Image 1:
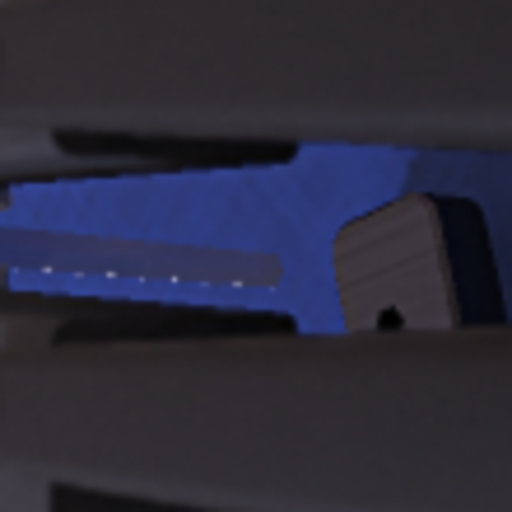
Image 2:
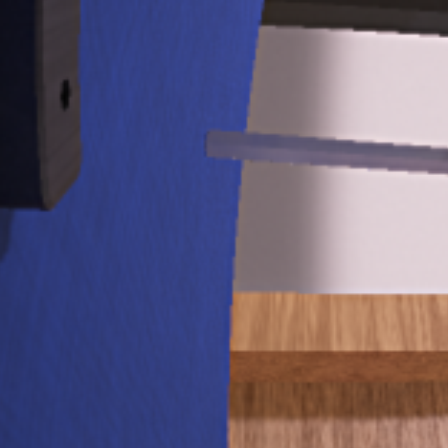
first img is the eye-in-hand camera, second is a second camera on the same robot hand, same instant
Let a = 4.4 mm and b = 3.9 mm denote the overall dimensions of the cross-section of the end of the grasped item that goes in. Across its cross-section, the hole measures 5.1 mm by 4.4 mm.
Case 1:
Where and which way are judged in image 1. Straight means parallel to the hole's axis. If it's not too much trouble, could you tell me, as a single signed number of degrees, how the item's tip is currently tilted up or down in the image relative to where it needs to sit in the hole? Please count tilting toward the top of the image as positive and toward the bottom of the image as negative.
-2°
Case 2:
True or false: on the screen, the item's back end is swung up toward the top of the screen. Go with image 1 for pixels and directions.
True
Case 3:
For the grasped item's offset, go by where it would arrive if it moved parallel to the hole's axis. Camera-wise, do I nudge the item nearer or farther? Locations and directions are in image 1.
farther
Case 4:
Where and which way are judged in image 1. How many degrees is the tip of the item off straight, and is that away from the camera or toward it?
5°, away from the camera
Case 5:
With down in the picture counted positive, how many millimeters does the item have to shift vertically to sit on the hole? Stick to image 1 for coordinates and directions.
6 mm
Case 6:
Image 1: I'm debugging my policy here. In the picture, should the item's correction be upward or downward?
Downward
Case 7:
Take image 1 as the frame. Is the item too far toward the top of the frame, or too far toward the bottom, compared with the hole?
Too far toward the top
